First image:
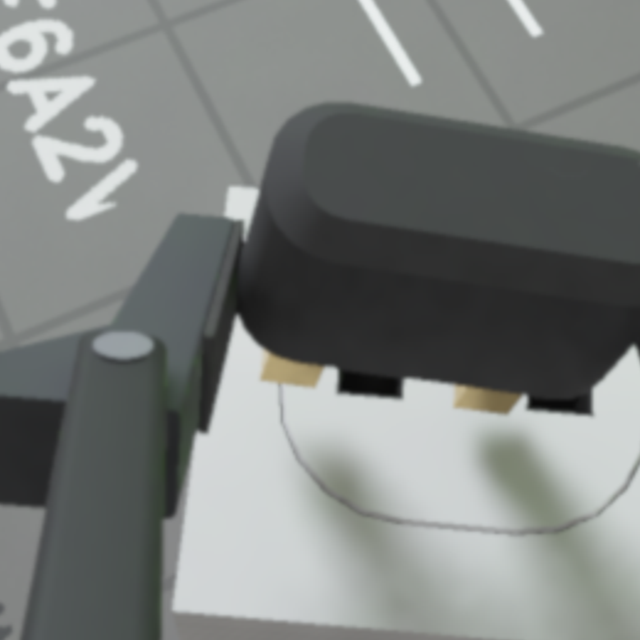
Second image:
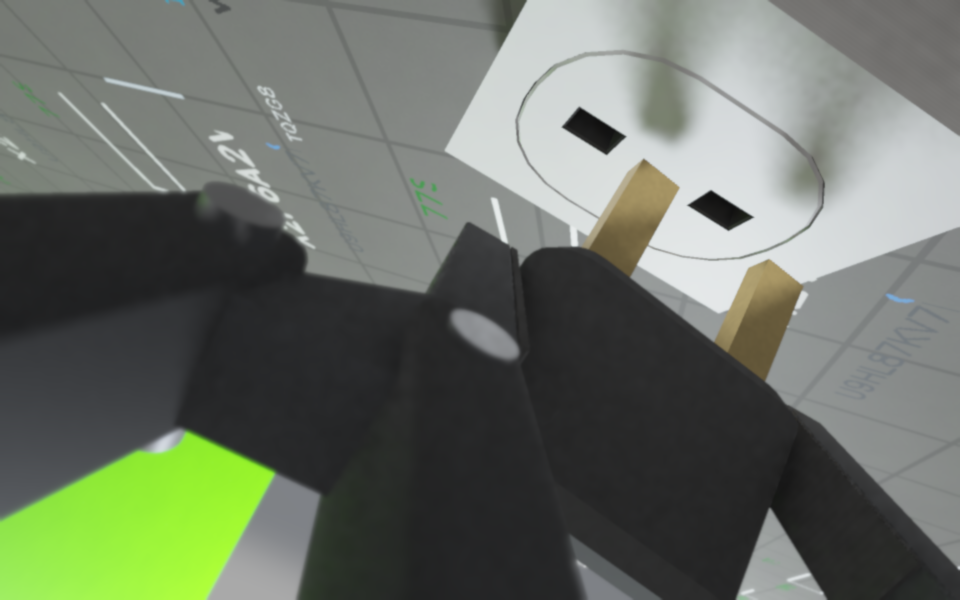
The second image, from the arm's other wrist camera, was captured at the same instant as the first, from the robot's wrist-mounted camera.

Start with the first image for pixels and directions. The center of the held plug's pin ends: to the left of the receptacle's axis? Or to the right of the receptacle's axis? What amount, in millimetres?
Left, 9.0 mm
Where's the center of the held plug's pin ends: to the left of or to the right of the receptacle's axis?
Left
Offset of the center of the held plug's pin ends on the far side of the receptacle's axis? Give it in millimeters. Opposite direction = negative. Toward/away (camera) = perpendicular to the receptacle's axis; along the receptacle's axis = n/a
-4.3
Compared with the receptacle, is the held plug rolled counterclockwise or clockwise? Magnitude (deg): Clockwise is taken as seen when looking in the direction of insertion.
Counterclockwise, 0.2°
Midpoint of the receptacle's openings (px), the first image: (465, 383)
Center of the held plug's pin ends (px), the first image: (384, 383)
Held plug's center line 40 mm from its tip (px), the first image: (475, 222)
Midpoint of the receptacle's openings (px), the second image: (657, 172)
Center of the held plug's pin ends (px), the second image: (716, 226)
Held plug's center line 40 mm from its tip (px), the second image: (587, 483)
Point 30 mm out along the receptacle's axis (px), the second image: (589, 357)
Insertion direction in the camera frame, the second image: [0.39, -0.84, 0.38]
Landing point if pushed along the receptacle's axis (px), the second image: (725, 197)
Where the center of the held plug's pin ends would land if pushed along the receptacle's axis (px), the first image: (382, 399)
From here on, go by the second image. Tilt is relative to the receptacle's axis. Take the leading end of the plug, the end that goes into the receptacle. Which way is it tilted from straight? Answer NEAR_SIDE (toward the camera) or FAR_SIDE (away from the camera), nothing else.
FAR_SIDE
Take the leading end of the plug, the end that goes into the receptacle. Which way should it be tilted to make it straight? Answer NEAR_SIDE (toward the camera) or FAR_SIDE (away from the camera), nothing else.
NEAR_SIDE
